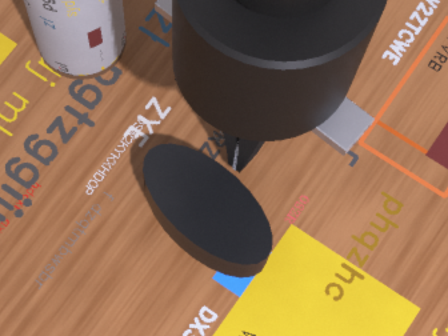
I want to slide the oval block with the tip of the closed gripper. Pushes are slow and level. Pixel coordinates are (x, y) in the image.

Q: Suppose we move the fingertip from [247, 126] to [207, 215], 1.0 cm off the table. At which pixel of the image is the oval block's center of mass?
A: [206, 211]

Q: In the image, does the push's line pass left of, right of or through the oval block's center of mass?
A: Through it

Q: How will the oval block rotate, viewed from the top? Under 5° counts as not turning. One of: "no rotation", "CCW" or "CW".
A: no rotation
